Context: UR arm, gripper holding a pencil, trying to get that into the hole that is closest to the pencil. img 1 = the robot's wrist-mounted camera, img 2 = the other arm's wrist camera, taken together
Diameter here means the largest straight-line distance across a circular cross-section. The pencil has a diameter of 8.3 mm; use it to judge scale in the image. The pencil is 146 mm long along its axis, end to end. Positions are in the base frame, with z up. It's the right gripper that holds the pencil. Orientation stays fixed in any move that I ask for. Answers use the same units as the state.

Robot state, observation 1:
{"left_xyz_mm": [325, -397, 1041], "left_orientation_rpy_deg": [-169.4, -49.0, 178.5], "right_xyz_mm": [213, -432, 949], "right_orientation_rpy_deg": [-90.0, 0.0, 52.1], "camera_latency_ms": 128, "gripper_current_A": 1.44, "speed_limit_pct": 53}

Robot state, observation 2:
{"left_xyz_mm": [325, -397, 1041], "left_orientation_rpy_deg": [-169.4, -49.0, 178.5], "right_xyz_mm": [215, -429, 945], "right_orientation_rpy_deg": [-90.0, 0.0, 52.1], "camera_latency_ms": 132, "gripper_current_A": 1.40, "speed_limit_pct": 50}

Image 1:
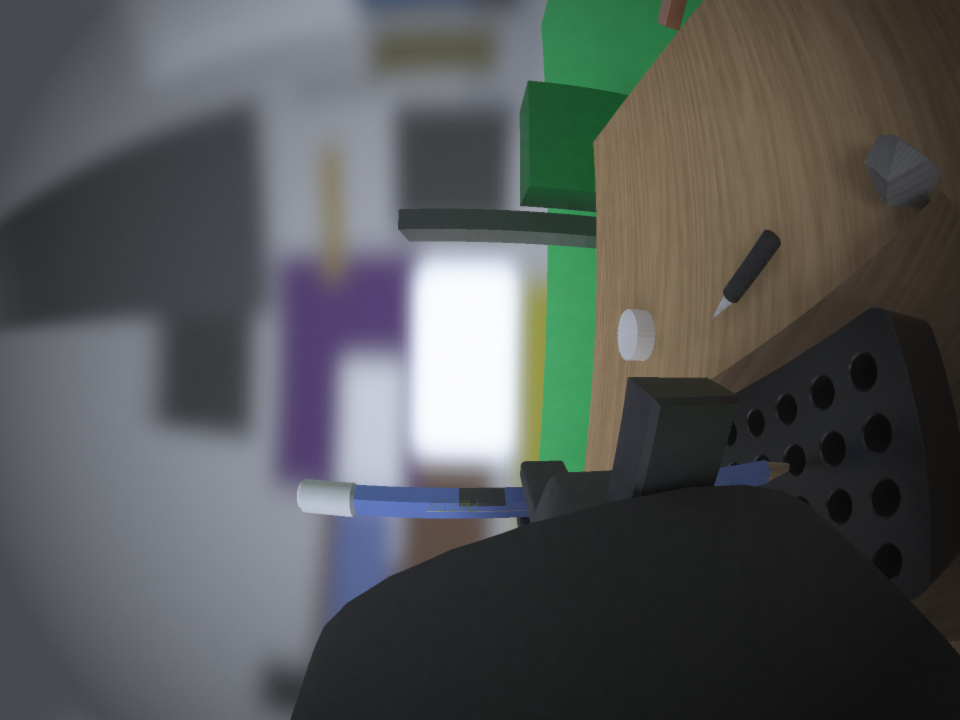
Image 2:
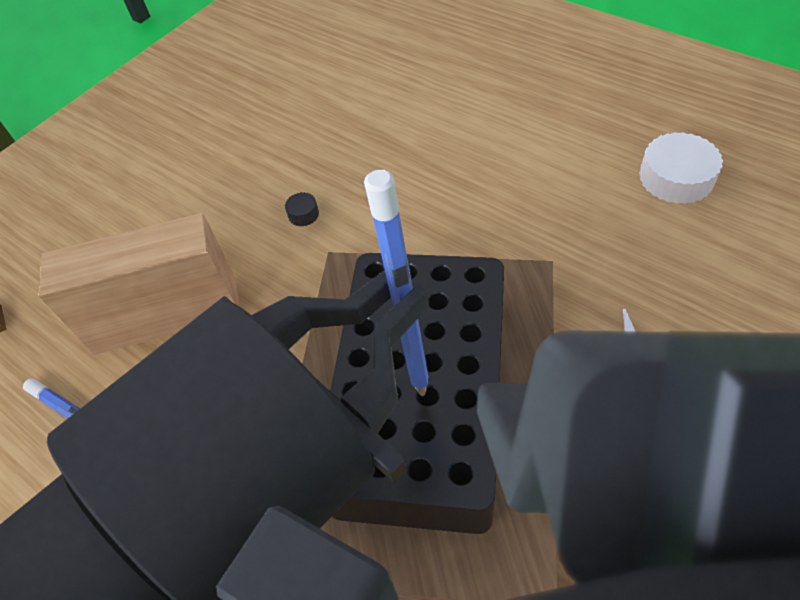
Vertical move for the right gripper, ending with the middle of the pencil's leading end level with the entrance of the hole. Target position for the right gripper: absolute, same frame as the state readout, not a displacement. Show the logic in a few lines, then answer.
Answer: Now at [215, -429, 945]
Move by [0, 0, -3]
x: 215 + 0 = 215
y: -429 + 0 = -429
z: 945 - 3 = 942
So: [215, -429, 942]

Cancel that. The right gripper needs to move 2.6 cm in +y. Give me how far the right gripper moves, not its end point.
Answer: [0, 26, 0]
